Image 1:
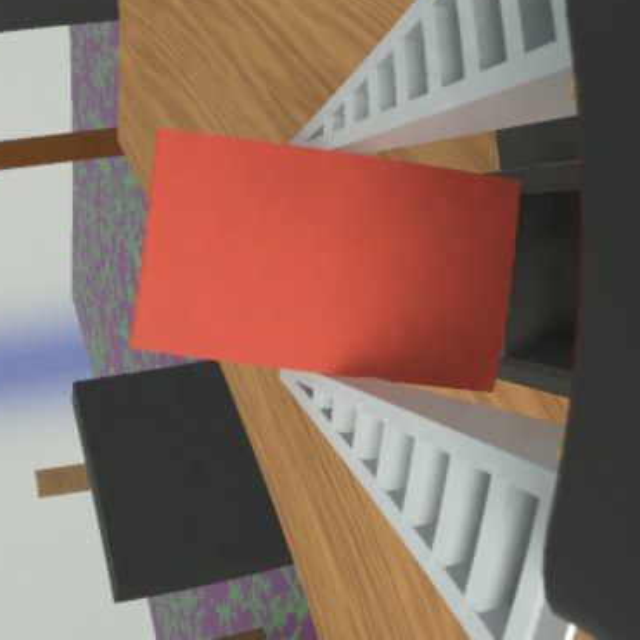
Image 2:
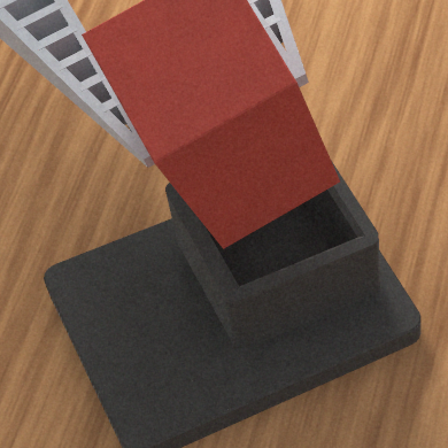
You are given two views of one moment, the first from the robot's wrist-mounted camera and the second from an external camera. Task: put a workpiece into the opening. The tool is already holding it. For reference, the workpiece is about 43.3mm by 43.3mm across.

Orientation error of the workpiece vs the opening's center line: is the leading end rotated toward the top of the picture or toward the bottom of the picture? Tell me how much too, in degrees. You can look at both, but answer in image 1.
Down, 17°

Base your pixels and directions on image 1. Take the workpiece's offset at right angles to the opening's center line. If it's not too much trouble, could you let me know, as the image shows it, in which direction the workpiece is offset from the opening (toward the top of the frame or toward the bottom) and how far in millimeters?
Toward the top of the frame, 4.7 mm

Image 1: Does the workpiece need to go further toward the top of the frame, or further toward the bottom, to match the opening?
Further toward the bottom

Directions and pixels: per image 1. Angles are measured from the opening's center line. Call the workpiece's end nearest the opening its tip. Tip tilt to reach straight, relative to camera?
12° away from the camera.
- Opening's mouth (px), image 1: [551, 282]
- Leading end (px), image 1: [469, 282]
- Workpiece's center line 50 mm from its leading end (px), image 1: [275, 256]
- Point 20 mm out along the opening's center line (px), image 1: [499, 295]
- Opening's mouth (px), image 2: [271, 212]
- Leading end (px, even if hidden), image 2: [250, 161]
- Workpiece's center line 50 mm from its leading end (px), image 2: [214, 101]
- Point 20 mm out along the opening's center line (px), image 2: [266, 175]
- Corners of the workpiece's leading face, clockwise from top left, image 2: [163, 141], [276, 77], [338, 181], [224, 247]
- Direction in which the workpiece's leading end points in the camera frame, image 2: [0.05, 0.22, 0.97]
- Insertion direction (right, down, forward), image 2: [-0.04, 0.54, 0.84]
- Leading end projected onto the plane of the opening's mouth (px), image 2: [258, 217]
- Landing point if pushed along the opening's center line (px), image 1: [549, 263]
